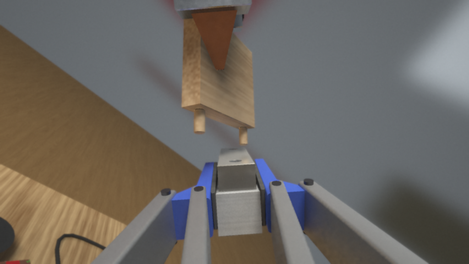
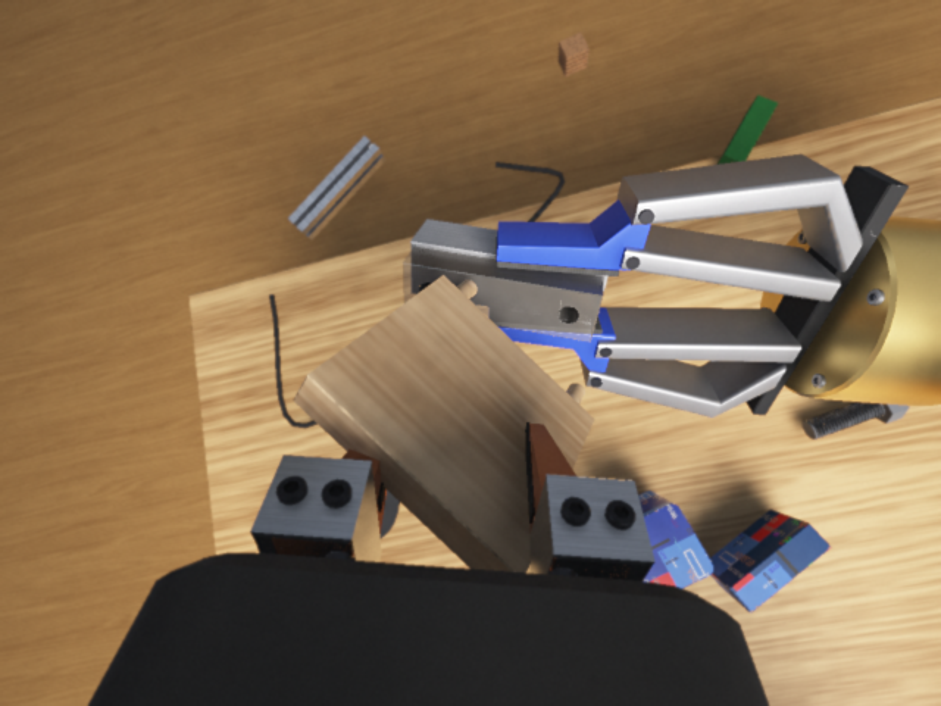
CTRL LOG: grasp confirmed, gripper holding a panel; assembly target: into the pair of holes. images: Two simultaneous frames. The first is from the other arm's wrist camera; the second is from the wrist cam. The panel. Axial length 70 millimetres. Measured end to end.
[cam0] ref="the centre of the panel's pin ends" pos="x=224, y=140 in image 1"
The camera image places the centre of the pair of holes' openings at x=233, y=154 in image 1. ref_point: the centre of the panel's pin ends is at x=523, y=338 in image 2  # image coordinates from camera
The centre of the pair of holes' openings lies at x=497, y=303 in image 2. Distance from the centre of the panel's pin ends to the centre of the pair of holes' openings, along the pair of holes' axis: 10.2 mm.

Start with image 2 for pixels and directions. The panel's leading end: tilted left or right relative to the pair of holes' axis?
Right
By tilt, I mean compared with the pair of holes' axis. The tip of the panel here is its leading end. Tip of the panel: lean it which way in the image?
Left
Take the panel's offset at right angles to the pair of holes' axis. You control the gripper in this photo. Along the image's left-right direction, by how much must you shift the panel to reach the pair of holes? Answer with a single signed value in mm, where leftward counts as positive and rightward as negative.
+11.6 mm
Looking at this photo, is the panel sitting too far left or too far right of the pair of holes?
It's sitting too far right.
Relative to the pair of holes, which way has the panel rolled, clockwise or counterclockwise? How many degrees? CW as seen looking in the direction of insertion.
30° clockwise
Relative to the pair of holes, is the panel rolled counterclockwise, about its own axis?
No
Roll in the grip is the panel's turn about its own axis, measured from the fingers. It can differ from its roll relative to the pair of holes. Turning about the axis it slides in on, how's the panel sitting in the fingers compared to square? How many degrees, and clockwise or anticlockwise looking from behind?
31 degrees clockwise
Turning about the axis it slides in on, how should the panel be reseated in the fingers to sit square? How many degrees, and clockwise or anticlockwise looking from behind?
31 degrees anticlockwise
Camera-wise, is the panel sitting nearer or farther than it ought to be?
farther
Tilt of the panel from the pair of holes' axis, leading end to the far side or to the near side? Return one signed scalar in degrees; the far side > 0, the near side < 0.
1
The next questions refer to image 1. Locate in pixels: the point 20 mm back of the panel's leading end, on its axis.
x=224, y=107
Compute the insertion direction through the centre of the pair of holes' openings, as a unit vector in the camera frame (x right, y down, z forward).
[0.06, 1.00, 0.06]
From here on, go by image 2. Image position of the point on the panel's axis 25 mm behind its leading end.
x=491, y=378
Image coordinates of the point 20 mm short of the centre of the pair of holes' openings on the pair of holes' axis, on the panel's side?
x=485, y=336
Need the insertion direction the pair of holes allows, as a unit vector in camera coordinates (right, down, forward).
[0.21, -0.59, 0.78]
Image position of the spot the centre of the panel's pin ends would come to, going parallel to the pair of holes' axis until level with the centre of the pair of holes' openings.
x=527, y=321
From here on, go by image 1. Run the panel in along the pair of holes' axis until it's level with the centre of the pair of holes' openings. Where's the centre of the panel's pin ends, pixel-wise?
x=225, y=157
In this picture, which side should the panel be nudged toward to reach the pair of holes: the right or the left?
It should be nudged toward the right.
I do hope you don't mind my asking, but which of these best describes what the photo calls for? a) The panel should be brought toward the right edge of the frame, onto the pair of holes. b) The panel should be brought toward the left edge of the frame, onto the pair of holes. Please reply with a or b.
a
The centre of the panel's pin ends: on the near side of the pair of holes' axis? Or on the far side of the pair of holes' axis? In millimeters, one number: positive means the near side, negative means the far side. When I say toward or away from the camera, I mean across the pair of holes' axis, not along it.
11.1
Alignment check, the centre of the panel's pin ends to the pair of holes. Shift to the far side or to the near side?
Far side
